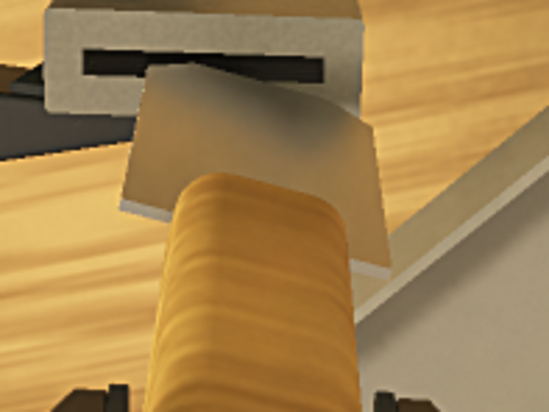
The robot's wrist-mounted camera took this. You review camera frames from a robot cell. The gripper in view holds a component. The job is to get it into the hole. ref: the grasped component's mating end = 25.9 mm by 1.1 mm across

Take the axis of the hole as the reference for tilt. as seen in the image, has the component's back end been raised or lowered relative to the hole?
it's been lowered.
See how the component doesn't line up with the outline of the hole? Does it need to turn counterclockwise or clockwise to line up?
counterclockwise
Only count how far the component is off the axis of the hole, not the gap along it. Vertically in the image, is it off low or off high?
Low
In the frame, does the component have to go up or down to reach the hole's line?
It has to go up in the frame.
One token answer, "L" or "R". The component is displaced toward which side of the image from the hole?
R
